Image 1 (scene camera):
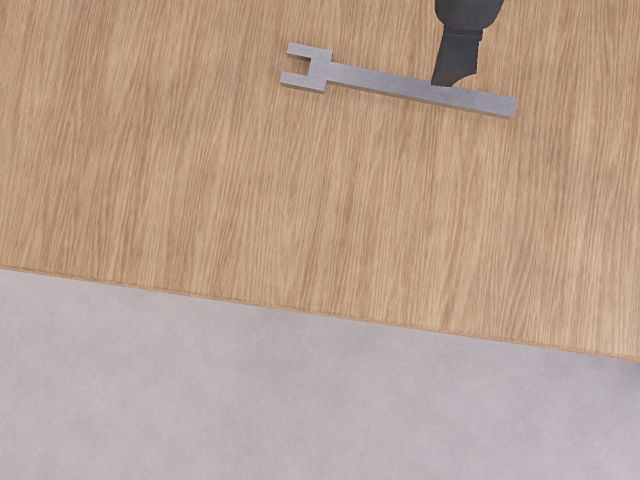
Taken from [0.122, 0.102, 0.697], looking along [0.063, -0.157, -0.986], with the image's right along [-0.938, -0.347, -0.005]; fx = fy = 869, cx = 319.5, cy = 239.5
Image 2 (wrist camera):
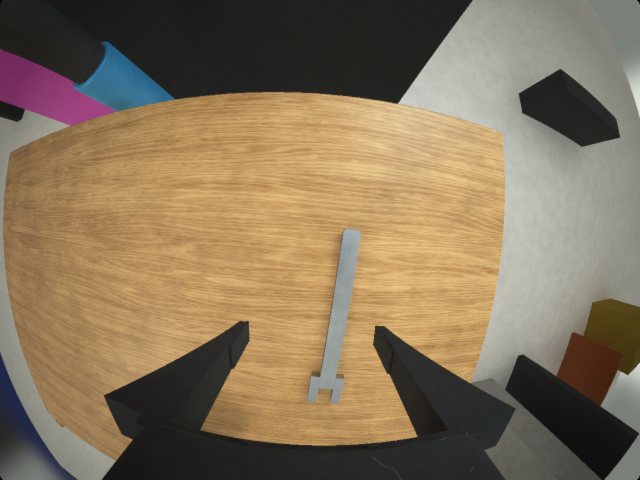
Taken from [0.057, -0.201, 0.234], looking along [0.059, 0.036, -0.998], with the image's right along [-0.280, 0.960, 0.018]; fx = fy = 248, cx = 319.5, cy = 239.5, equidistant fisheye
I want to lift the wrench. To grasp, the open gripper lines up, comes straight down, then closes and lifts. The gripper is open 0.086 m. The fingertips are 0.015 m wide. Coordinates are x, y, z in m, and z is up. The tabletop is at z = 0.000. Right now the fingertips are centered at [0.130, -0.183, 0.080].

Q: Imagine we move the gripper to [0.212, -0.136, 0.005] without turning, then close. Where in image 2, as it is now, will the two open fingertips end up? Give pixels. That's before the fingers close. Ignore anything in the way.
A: [294, 377] and [372, 377]

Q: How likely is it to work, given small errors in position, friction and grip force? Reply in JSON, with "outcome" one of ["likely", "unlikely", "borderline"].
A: {"outcome": "likely"}
